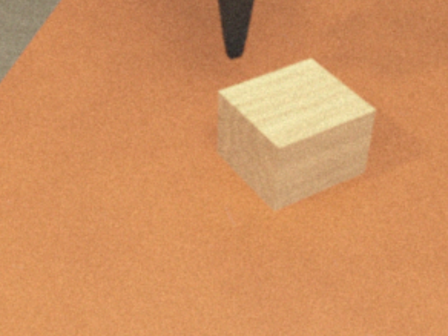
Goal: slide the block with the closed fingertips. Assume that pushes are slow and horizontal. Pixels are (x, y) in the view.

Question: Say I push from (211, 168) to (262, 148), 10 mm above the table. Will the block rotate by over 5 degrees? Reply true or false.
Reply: true

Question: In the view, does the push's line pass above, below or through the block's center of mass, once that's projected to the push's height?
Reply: Above it

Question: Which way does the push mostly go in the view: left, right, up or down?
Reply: right
